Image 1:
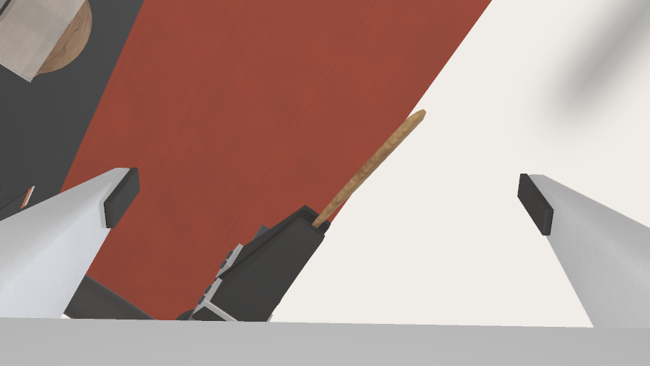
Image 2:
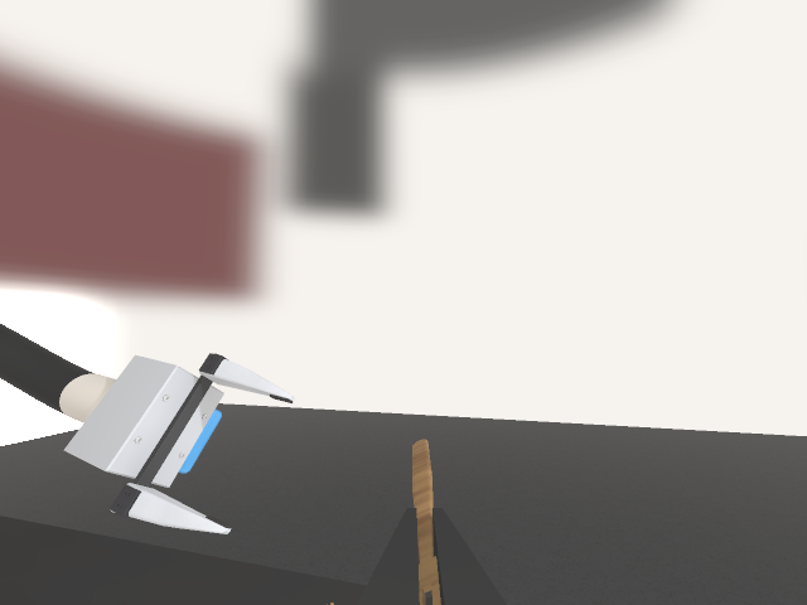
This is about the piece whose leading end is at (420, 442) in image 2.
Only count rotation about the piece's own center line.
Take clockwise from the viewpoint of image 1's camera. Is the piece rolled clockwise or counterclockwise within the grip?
Clockwise
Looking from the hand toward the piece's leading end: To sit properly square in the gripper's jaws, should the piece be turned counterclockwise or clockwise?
Clockwise
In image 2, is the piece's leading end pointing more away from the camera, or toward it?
Away
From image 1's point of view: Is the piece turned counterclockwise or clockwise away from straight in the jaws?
Clockwise
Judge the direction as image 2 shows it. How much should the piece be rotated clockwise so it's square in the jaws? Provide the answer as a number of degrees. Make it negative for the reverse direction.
25.1
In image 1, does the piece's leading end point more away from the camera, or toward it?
Toward
